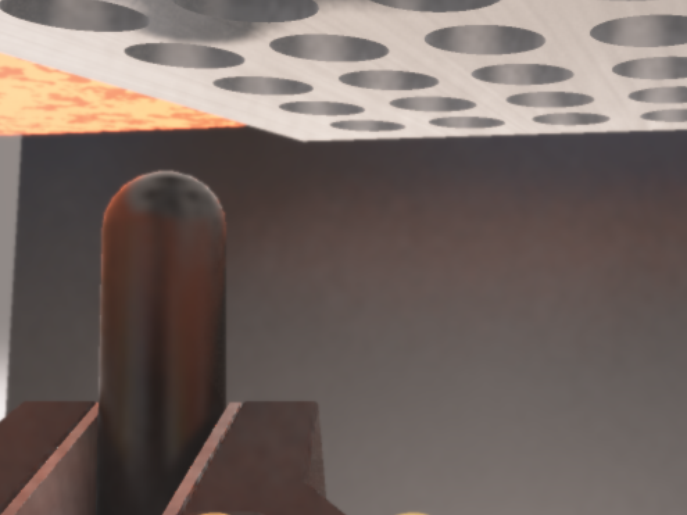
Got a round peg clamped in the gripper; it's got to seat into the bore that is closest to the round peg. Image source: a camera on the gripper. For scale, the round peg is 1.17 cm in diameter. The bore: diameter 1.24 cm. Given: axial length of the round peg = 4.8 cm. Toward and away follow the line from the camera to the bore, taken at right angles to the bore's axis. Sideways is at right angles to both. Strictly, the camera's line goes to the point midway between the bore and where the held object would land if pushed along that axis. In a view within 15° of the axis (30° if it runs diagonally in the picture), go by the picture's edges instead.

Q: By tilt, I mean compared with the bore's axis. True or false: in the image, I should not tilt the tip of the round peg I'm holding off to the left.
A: True
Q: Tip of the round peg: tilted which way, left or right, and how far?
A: 2° to the left
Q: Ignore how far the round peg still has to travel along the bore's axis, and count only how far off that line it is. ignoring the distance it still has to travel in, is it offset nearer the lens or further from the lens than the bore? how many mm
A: nearer the lens, 4 mm
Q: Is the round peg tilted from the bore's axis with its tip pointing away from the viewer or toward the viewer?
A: Away
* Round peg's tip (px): [166, 173]
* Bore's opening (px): [185, 56]
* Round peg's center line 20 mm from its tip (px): [164, 370]
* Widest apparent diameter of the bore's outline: 121 px
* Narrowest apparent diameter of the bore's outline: 24 px
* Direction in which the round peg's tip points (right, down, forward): [-0.06, -0.98, 0.17]
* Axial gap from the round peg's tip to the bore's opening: 13 mm
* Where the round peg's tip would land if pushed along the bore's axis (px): [171, 47]
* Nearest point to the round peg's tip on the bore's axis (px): [181, 177]
